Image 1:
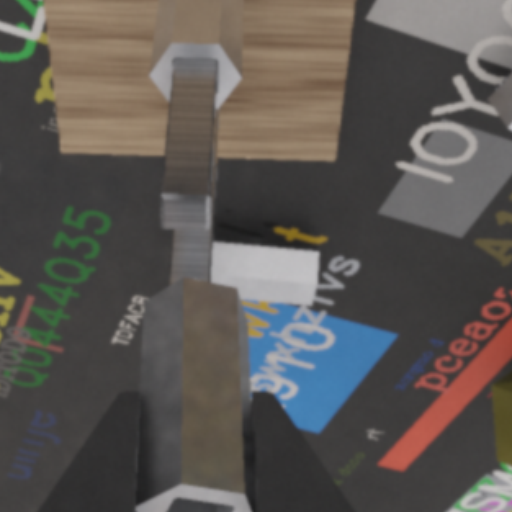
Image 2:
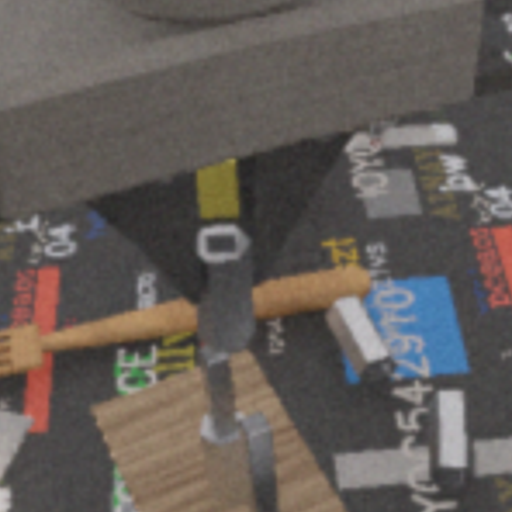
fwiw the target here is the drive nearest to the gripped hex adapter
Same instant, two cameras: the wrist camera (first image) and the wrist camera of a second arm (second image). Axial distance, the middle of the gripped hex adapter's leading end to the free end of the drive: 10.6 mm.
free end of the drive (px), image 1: [185, 215]
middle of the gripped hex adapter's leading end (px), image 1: [196, 310]
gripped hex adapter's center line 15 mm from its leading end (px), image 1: [196, 410]
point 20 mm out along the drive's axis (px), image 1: [175, 338]
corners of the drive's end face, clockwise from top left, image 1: [163, 199], [206, 200], [205, 230], [164, 229]
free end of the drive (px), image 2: [213, 351]
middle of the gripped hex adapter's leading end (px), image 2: [226, 335]
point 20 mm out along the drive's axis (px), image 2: [205, 293]
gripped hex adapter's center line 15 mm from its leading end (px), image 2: [223, 288]
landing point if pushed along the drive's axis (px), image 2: [230, 365]
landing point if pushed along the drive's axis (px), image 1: [200, 248]
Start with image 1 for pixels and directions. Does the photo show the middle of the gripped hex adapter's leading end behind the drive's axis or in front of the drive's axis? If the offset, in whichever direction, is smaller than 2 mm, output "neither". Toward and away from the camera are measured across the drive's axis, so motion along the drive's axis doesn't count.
behind
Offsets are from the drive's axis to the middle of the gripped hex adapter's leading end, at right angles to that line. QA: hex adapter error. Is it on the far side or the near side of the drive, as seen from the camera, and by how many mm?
Far side, 6.1 mm
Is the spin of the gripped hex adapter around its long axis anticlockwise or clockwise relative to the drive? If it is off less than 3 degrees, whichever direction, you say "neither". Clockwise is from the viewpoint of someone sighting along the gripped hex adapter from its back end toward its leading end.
clockwise
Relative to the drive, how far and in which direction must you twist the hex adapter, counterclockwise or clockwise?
Twist it 17° counterclockwise.
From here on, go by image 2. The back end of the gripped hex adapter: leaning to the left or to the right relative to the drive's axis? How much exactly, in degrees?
3 degrees right
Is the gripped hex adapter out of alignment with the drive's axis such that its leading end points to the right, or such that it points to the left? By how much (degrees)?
3 degrees left
